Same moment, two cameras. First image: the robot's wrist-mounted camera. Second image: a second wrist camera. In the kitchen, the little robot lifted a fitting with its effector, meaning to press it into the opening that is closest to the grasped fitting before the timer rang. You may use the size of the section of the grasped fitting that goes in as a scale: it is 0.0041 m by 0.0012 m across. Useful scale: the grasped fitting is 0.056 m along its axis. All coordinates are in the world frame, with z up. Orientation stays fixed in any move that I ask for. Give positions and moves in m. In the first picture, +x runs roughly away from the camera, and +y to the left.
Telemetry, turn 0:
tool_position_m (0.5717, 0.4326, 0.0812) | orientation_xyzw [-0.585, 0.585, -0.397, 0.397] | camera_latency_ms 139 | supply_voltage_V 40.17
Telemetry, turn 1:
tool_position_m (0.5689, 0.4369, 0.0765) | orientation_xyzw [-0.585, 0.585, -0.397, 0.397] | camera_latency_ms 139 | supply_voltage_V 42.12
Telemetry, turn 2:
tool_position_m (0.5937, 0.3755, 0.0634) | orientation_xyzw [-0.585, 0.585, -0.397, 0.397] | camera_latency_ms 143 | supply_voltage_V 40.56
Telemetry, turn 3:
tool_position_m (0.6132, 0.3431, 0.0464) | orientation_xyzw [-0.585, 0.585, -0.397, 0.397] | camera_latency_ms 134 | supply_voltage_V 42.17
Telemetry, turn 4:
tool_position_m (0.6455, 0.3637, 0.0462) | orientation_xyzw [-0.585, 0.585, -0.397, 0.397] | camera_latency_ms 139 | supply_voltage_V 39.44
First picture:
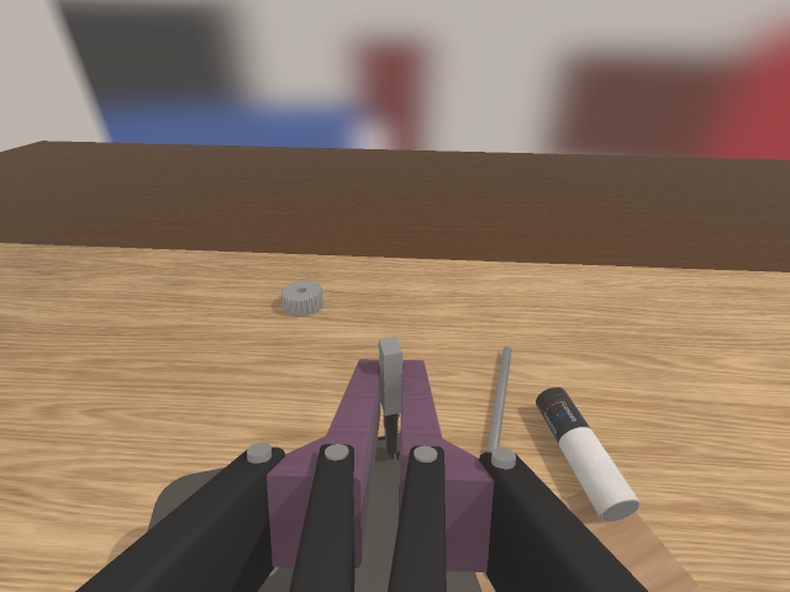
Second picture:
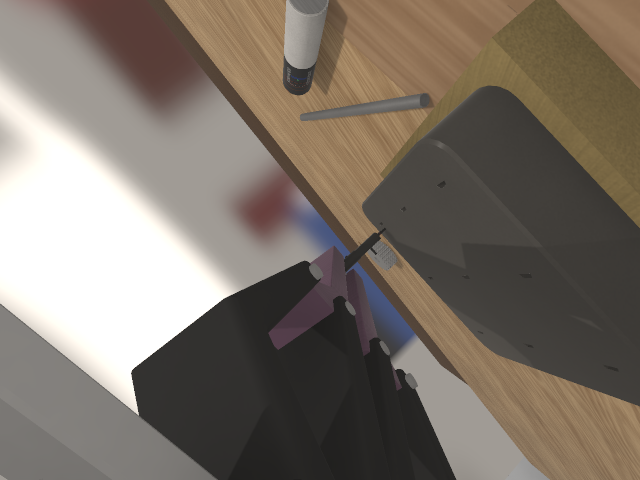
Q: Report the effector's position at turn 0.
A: (0.5717, 0.4326, 0.0812)
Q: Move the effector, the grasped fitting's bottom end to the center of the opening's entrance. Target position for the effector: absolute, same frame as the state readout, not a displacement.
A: (0.6453, 0.3608, 0.0461)
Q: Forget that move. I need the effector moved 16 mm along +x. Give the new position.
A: (0.6615, 0.3637, 0.0462)
